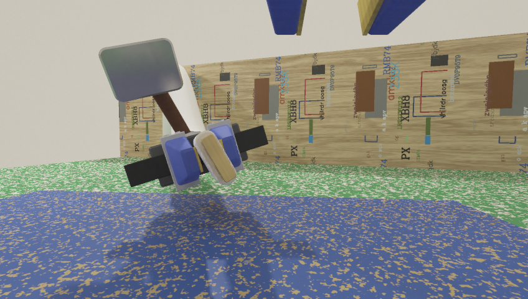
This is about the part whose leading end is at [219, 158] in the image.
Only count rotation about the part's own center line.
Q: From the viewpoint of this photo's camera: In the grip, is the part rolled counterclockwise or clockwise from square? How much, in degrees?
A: counterclockwise, 13 deg
